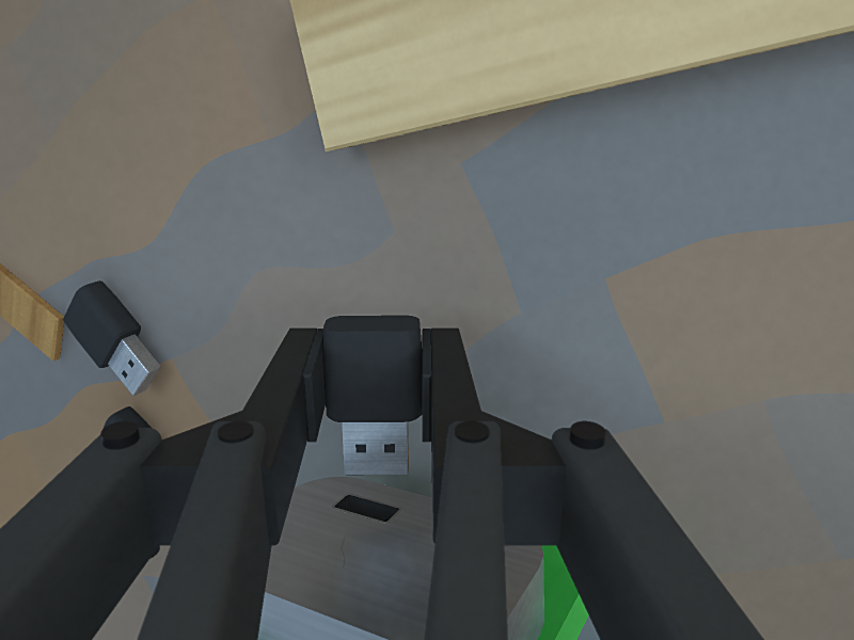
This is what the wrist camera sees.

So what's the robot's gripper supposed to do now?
Tilt the held flash drive's back end 3.2° left, pivoting on its tip. Turn it 29.9° clockwise, as seen from its back end. Shift the held flash drive 0.27 cm left and 0.06 cm farther from the camera. Then slide it straight in.
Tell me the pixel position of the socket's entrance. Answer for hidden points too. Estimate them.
(366, 507)
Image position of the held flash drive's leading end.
(377, 469)
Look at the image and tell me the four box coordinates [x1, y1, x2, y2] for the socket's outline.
[333, 494, 400, 522]
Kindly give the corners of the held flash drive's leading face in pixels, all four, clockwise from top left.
(346, 463), (408, 463), (408, 475), (344, 475)
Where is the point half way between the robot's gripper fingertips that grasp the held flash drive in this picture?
(375, 359)
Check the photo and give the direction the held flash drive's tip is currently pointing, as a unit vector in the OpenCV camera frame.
[0.01, 0.95, 0.32]
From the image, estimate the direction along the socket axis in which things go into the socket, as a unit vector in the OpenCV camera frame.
[0.07, 0.95, 0.32]
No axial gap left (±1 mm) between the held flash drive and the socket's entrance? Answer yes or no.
no
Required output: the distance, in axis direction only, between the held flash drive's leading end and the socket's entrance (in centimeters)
0.85
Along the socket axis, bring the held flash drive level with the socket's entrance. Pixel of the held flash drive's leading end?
(380, 507)
